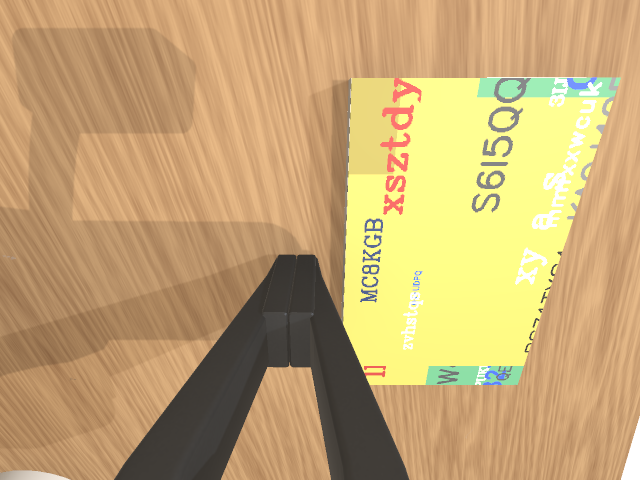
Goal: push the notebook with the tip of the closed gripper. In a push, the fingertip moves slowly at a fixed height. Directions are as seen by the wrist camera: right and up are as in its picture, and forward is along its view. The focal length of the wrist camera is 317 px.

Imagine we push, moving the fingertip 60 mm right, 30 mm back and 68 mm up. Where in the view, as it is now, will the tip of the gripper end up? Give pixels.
[458, 97]

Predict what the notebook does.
It slides, and turns clockwise by about 25° (seen from above).

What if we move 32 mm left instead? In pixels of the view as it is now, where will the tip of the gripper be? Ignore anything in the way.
[227, 277]

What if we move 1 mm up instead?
[297, 274]

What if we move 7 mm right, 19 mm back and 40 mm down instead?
[310, 385]

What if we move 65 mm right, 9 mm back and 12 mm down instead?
[449, 308]

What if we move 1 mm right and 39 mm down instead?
[299, 363]
